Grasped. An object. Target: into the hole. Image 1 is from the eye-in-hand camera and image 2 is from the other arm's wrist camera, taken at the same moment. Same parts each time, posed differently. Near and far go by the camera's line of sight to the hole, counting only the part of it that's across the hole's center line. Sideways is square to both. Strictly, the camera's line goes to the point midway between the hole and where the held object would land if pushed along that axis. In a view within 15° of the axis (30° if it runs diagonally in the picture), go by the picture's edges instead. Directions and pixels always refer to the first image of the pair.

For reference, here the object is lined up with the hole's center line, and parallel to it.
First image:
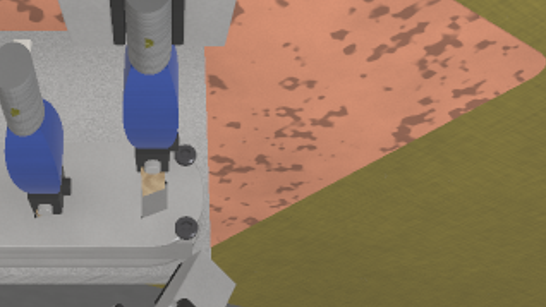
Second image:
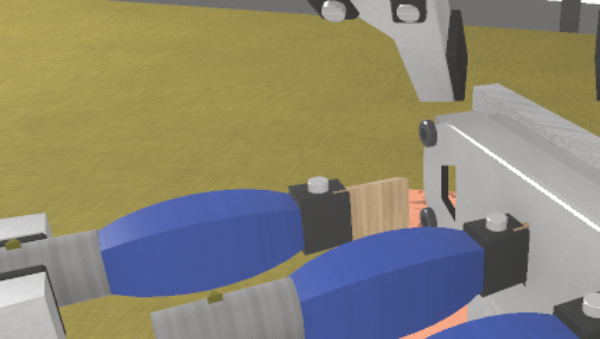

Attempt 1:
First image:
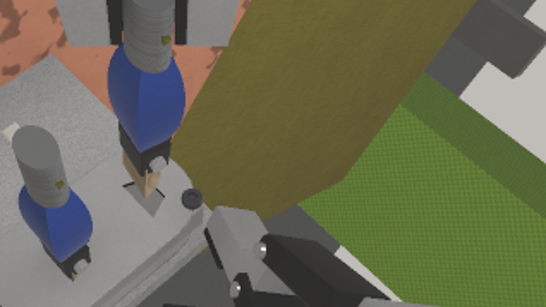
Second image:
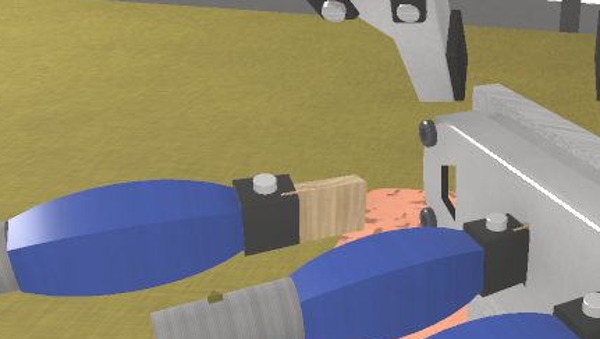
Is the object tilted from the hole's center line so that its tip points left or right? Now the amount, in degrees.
2.5° left
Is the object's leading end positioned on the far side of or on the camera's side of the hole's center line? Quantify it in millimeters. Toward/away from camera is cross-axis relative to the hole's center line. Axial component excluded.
6 mm to the camera's side
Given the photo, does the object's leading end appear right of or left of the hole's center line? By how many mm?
1 mm left
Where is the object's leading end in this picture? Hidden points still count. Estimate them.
(143, 177)
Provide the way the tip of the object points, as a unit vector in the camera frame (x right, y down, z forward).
[-0.04, 0.52, 0.85]

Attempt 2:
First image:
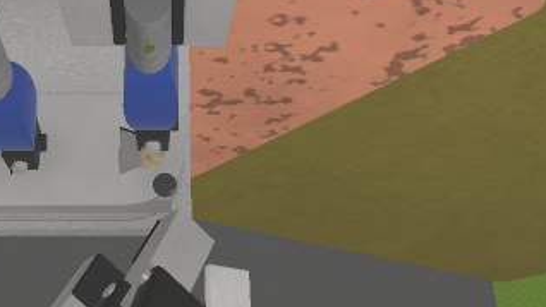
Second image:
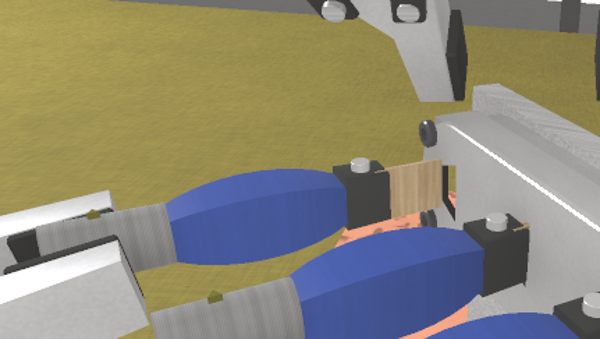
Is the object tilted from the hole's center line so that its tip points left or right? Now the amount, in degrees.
0.0°
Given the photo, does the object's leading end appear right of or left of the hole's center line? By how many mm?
6 mm right
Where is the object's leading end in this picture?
(154, 149)
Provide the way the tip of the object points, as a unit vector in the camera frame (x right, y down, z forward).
[0.00, 0.40, 0.92]

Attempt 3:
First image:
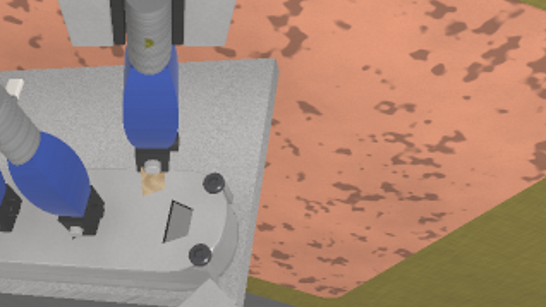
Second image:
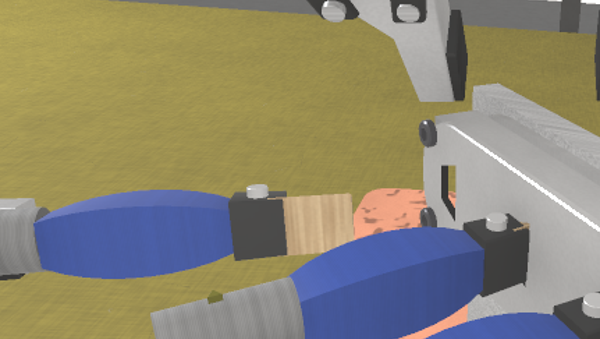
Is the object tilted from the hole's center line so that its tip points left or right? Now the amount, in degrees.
14.4° left
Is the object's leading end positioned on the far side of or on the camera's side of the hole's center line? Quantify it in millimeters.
2 mm to the far side
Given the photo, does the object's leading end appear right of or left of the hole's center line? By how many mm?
1 mm right
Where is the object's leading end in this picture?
(153, 176)
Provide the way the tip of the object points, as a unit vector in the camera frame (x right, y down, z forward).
[0.00, 0.52, 0.86]
